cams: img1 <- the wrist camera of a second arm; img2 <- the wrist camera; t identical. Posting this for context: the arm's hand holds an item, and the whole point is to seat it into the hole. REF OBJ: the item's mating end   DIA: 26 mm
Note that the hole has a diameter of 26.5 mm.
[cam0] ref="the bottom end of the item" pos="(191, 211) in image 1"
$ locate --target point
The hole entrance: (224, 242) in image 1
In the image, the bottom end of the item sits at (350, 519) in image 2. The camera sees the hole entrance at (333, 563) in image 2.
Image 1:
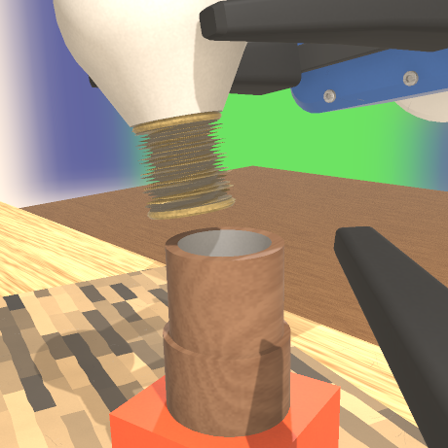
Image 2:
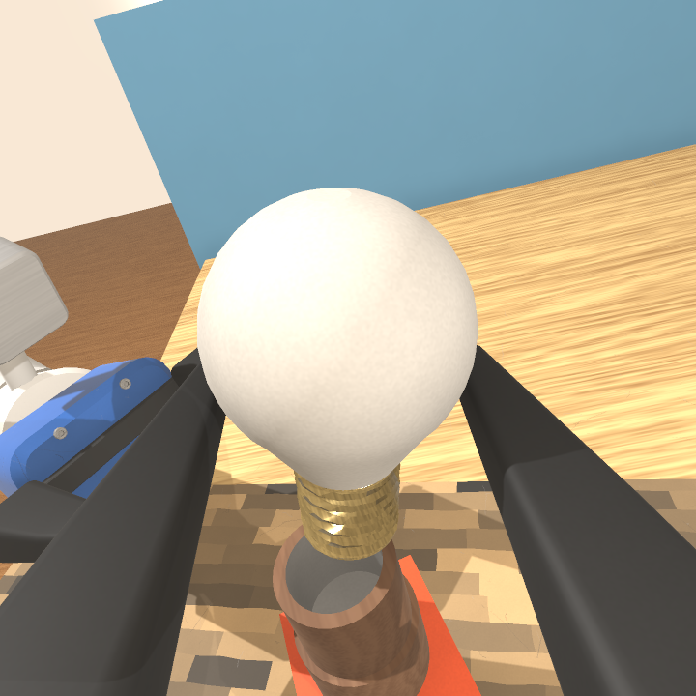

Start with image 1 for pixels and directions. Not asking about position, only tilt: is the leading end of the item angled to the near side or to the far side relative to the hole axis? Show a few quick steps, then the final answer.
If it were straight, the item would be seen about 77° from end-on
It's seen about 84° from end-on
Its upper end leans 84 - 77 = 7° to the far side, so its leading end points to the near side
Answer: Near side

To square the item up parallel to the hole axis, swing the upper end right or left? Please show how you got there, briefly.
Leading end at (191, 211)
50 mm back along its center line: (161, 30)
If it were straight, that would be at (184, 24)
The difference has a component of 24.4 px left
At about 3.77 px/mm, that's 24.4 / 3.77 = 6.5 mm
Its upper end leans asin(6.5 / 50) = 7° that way, so its leading end points right
Answer: Right

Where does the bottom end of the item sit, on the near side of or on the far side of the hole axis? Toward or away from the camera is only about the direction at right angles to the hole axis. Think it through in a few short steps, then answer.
Image 1: leading end at (191, 211), hole at (224, 242)
Image 2: leading end at (350, 519), hole at (333, 563)
Let g be the gap along the axis, d the offset away from image 1's camera, and s the offset to the right in image 1
s ≈ -8.9 mm
In image 1 it looks 9.0 mm out along the axis: 0.96 g + 0.29 d + 0.01 s = 9.0
In image 2 it looks 7.9 mm out along the axis: 0.57 g - 0.7 d - 0.42 s = 7.9
Solving: g = 9.0 mm, d = 1.4 mm
Answer: Far side
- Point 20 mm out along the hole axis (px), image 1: (222, 172)
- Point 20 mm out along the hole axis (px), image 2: (314, 517)
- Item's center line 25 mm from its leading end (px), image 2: (346, 450)
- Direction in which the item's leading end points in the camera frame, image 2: [0.05, 0.84, 0.54]
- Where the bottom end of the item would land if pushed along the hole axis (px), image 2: (357, 539)
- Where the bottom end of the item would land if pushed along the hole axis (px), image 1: (192, 241)
